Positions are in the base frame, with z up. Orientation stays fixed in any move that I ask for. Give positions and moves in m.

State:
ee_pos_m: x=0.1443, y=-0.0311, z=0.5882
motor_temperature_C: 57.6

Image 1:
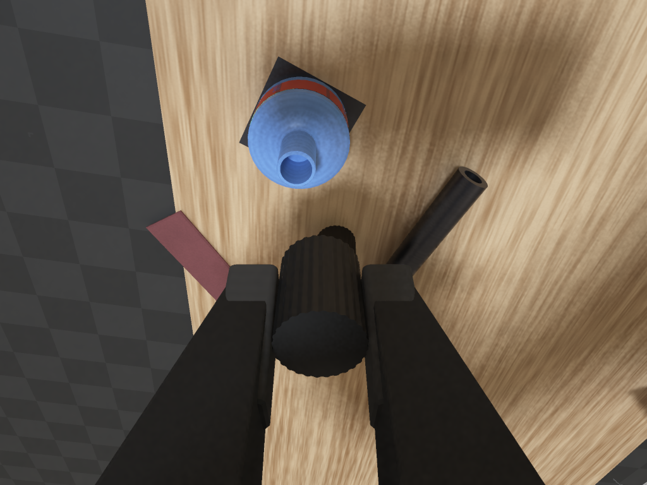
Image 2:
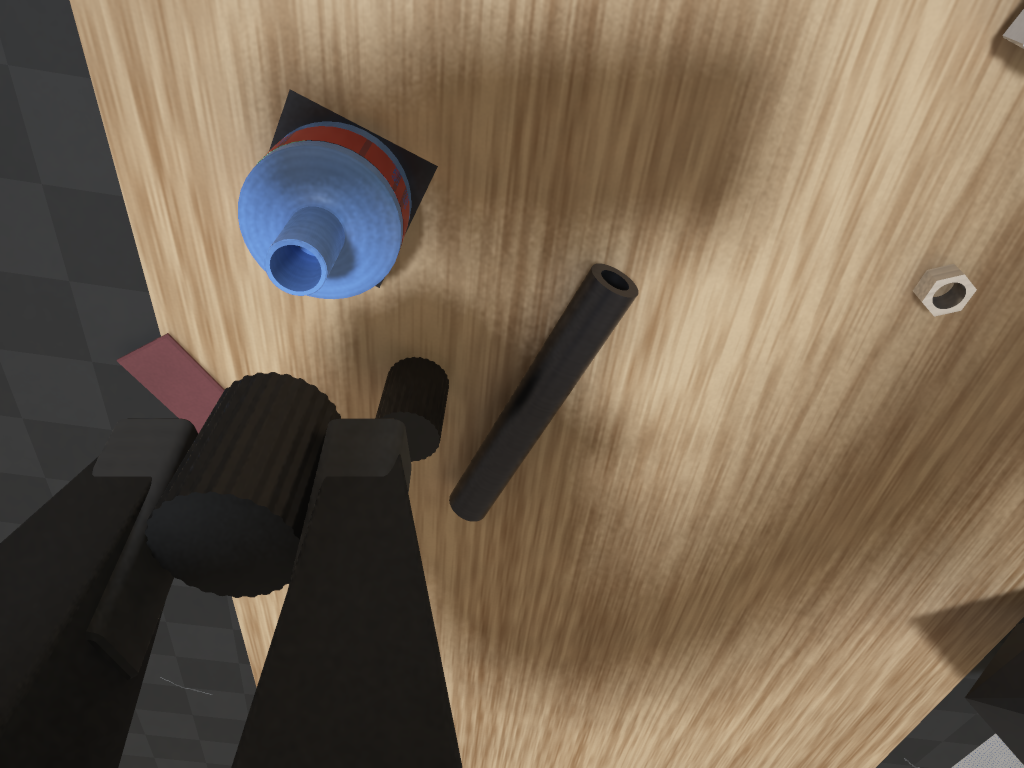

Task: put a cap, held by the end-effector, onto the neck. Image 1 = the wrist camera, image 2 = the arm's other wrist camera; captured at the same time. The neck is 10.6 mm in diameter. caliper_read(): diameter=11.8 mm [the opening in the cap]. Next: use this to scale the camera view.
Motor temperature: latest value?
57.6 C
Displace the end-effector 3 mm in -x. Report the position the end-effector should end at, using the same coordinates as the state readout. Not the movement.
x=0.1413, y=-0.0311, z=0.5882
